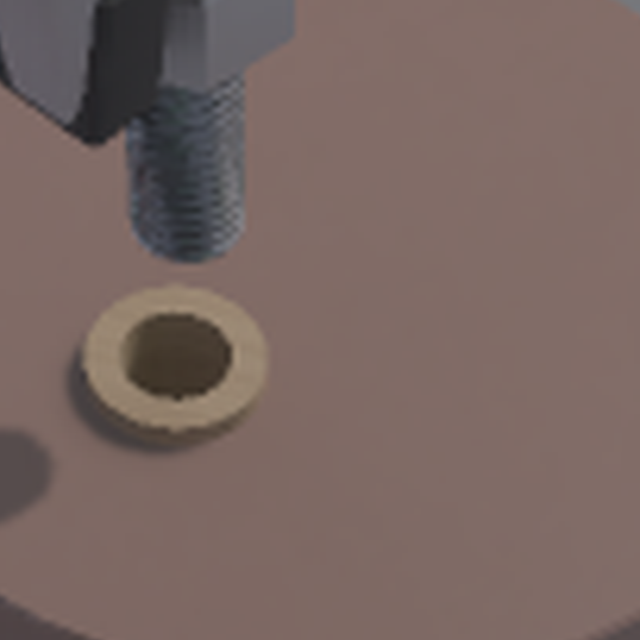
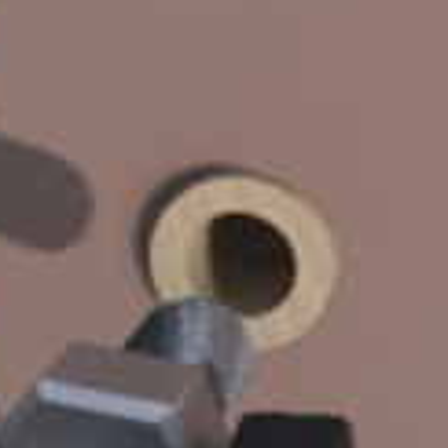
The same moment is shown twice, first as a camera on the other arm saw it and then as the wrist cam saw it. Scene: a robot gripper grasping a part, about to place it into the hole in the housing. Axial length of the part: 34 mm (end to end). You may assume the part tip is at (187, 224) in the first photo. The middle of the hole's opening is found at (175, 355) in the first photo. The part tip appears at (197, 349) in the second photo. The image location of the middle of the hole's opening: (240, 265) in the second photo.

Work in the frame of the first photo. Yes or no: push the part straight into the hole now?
No. Shift the part 0.0014 m left and 0.0013 m away from the camera. Then guide it straight in.
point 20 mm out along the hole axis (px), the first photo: (171, 209)
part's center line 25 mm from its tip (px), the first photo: (181, 8)
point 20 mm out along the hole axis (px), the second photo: (196, 329)
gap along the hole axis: 0.0195 m
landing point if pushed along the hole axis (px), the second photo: (240, 284)
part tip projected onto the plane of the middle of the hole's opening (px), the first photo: (190, 366)
